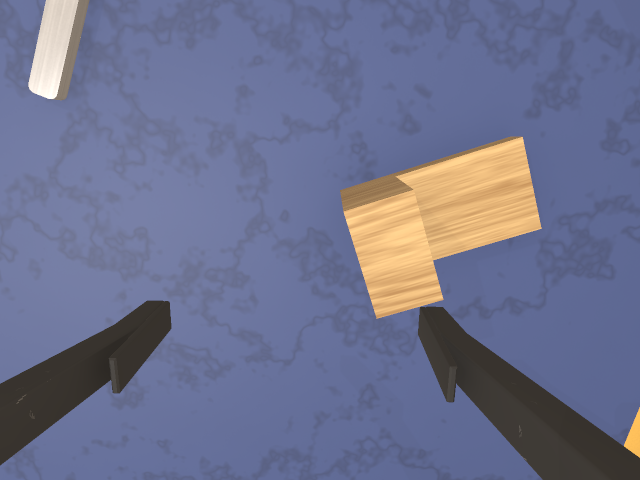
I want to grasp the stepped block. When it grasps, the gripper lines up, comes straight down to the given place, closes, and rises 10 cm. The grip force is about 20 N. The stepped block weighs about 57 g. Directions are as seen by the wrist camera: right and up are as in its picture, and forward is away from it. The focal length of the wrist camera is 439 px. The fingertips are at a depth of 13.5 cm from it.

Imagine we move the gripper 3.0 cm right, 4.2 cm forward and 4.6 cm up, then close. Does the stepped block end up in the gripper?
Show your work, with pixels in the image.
Open fingertips: (281, 183) and (471, 186)
Their height above the table: 3.5 cm
Way in: clear.
The fingers overlap it by 2.2 cm from their tips.
They only catch its edge, so the first finger pushes it aside.
Answer: No.
